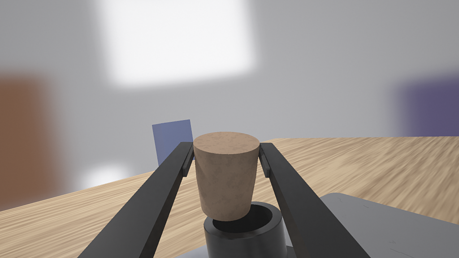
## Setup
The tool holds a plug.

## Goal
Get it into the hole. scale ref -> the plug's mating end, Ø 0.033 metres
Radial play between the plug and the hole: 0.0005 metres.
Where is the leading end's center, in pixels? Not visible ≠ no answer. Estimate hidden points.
(225, 204)
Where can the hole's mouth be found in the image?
(242, 216)
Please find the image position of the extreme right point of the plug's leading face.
(250, 203)
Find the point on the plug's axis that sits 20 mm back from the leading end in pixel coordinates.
(226, 173)
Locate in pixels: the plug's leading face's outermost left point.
(201, 205)
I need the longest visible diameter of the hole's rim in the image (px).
61
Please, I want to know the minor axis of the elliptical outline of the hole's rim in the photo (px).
28
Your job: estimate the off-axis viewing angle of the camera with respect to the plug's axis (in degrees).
54.9
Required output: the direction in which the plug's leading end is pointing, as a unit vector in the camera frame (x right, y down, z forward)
[-0.01, 0.96, 0.28]
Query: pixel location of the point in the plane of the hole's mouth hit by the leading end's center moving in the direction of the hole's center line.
(227, 216)
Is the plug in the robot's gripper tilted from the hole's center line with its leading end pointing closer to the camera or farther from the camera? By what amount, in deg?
13.5 deg farther
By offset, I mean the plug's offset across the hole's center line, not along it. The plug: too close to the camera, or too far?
Too far
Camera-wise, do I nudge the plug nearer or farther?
nearer
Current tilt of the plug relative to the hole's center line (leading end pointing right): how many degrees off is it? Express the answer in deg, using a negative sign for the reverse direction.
-8.3
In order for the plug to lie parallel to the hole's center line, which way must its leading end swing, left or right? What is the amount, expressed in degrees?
8.3 deg right
